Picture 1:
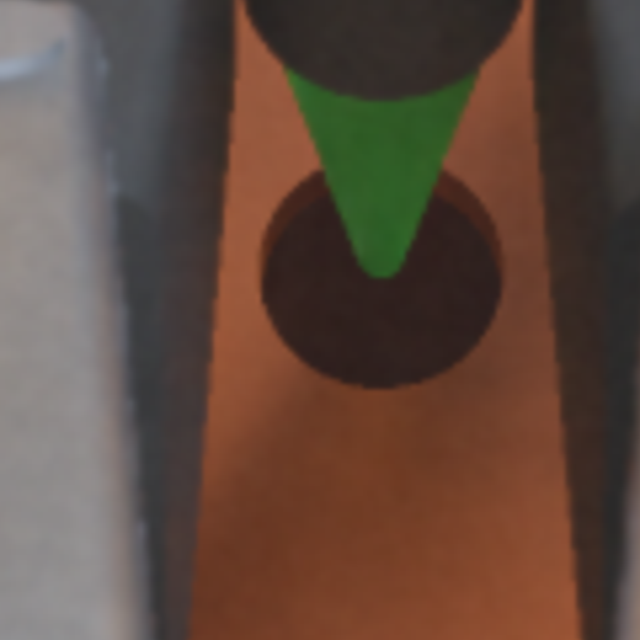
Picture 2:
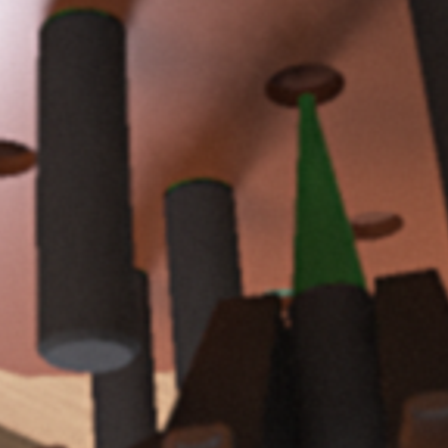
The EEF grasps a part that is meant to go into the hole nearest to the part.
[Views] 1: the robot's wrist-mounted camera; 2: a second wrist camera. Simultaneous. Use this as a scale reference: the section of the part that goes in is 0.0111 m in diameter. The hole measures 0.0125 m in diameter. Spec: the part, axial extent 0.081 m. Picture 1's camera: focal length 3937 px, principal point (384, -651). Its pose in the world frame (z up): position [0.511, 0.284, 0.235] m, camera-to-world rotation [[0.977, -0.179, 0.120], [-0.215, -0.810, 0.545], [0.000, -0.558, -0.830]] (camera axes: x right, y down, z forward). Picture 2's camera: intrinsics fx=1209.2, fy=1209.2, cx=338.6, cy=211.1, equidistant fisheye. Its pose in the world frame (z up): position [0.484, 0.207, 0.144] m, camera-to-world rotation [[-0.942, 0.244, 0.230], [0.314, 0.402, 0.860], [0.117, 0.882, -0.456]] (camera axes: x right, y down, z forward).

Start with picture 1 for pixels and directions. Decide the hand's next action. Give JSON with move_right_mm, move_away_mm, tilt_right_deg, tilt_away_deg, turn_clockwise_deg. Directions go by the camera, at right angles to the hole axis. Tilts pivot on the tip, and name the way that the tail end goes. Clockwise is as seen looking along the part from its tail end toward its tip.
{"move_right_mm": 0.0, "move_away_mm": 0.1, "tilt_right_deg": 0, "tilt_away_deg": 0, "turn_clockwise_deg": 0}
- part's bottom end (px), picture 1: (381, 256)
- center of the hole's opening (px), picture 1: (380, 268)
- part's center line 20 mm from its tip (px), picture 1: (382, 95)
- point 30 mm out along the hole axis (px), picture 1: (380, 22)
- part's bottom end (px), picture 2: (306, 97)
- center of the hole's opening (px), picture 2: (305, 87)
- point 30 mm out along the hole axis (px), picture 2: (327, 265)
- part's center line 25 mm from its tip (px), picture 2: (324, 246)
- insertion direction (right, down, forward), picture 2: [-0.12, -0.88, 0.46]
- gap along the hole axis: 2.1 mm
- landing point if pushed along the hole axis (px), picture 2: (304, 86)
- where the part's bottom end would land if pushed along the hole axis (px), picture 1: (381, 271)
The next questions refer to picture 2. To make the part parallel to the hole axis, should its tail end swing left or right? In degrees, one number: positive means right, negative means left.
0
